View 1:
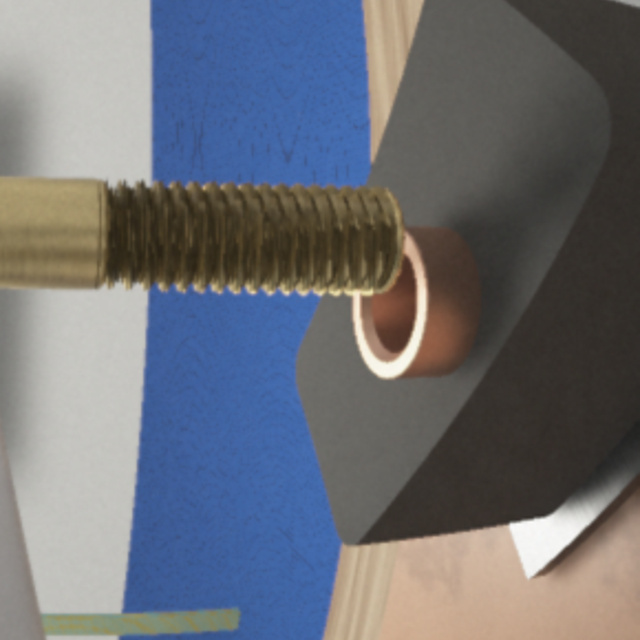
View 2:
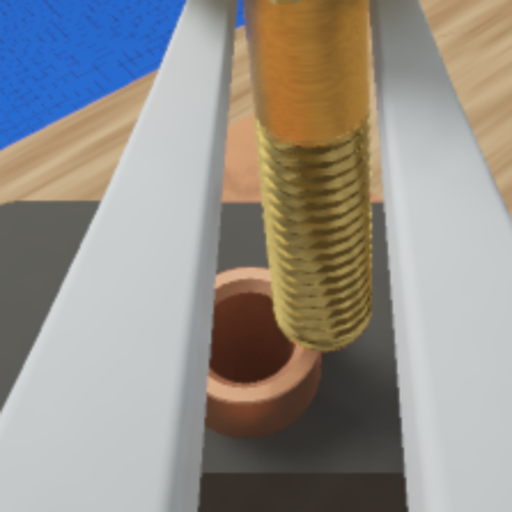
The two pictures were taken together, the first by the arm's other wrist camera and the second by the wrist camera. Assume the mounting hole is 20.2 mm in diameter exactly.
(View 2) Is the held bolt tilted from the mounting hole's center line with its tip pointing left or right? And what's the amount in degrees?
3° right
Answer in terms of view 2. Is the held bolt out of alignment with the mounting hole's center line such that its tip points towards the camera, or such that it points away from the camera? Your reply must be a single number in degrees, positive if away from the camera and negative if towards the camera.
-3
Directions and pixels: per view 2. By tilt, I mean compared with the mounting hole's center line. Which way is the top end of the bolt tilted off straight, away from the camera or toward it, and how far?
Away from the camera, 3 degrees
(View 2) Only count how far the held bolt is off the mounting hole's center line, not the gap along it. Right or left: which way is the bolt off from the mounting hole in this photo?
It's off to the right.
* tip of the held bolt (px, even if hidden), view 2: (323, 309)
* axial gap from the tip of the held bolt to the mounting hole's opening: 7.0 mm
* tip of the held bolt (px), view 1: (383, 240)
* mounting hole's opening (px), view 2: (247, 330)
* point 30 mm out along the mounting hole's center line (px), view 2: (242, 235)
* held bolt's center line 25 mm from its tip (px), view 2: (318, 222)
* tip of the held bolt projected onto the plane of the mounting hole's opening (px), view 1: (414, 241)
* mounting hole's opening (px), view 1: (387, 302)
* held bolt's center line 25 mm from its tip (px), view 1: (258, 238)
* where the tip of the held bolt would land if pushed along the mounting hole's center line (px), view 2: (322, 329)
